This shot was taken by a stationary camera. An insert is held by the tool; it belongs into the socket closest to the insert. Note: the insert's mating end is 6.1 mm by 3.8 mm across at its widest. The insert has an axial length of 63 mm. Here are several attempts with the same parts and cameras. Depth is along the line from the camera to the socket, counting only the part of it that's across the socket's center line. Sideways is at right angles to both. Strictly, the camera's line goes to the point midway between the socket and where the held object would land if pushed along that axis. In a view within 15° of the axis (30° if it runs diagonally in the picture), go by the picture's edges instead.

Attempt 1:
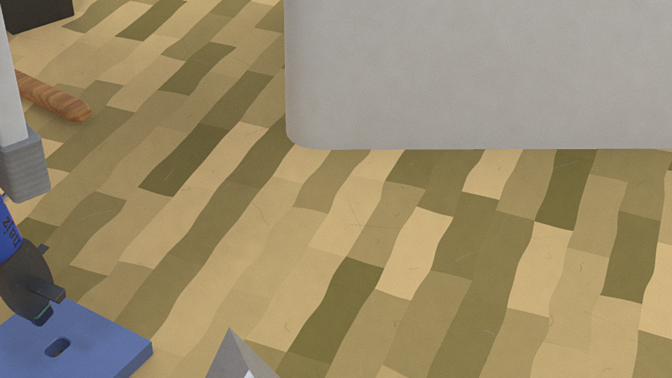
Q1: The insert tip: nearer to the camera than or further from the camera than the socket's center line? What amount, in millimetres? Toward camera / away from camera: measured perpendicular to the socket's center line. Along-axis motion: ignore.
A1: Further, 1 mm
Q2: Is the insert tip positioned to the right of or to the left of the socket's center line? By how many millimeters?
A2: Left, 2 mm
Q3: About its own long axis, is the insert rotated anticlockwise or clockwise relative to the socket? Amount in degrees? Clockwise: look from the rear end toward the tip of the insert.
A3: Anticlockwise, 2.7°

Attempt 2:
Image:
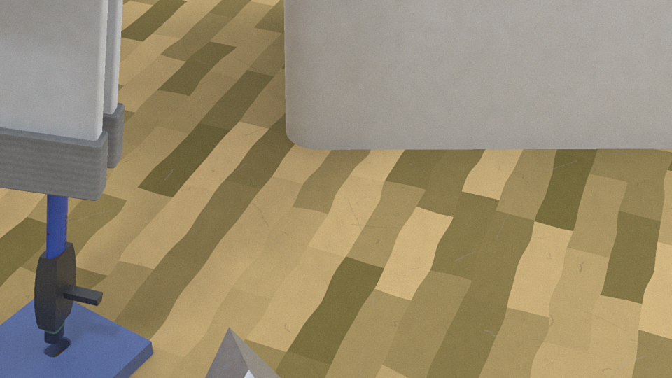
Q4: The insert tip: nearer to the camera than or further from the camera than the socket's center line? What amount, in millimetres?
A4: 0 mm
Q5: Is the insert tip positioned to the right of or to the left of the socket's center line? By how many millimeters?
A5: 0 mm
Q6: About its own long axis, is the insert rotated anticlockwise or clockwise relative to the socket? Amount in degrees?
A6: Anticlockwise, 20.6°

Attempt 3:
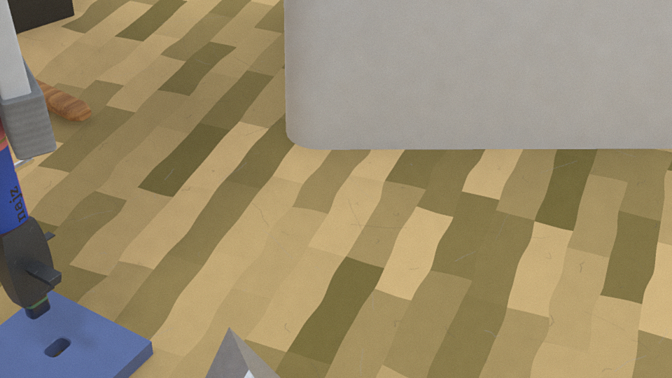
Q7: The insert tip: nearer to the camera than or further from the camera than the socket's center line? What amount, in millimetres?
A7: Nearer, 2 mm
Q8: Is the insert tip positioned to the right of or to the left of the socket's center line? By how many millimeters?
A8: Left, 2 mm
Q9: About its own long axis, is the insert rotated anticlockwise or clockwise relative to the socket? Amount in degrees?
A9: Clockwise, 4.8°
